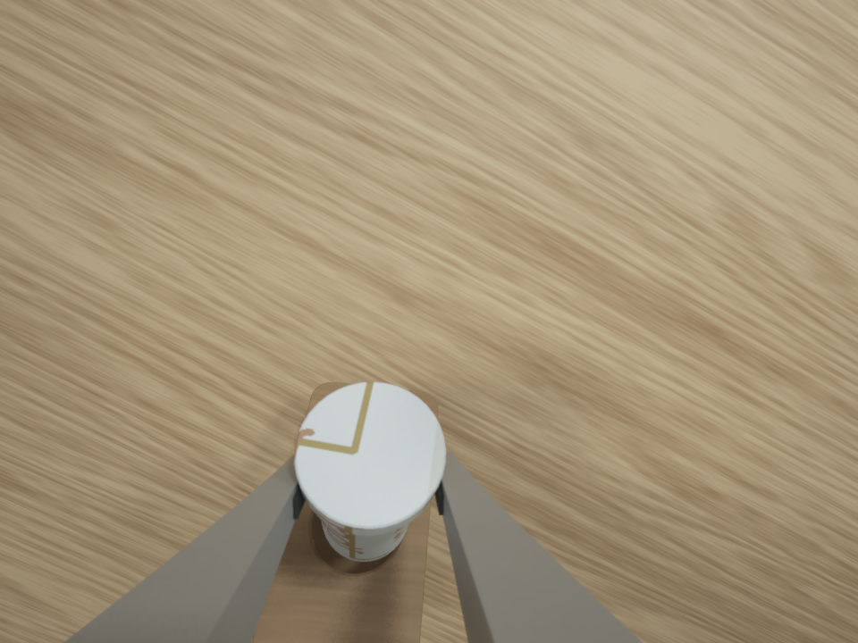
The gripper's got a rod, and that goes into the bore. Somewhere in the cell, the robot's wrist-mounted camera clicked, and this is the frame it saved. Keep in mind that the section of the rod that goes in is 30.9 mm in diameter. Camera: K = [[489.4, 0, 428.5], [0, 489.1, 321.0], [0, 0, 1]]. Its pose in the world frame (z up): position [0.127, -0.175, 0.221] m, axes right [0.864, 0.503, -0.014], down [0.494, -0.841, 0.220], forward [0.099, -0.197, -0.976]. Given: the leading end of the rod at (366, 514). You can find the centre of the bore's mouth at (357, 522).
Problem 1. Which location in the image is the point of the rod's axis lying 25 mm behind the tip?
(367, 494)

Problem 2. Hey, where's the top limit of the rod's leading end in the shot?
(369, 471)

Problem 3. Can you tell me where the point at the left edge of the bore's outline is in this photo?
(311, 521)

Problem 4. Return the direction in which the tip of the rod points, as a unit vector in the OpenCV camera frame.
[-0.13, 0.57, 0.81]

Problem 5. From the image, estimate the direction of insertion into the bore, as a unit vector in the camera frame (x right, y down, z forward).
[-0.07, 0.56, 0.82]

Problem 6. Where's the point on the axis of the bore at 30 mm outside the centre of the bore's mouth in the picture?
(352, 501)

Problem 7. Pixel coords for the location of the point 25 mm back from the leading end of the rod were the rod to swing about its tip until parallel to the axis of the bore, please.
(363, 495)

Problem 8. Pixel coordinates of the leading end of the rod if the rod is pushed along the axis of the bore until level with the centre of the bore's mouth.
(367, 521)

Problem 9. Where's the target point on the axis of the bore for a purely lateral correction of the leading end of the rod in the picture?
(355, 515)

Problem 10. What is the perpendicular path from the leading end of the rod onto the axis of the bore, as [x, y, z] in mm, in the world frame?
[-3.1, -2.0, 0.6]

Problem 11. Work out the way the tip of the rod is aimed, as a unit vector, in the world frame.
[0.25, -0.70, -0.67]

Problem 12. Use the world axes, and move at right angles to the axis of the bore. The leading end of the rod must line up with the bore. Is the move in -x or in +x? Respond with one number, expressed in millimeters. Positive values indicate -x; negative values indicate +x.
+3.1

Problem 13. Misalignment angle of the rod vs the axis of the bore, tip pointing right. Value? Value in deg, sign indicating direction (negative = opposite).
-3

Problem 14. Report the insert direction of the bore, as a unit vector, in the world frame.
[0.30, -0.67, -0.68]
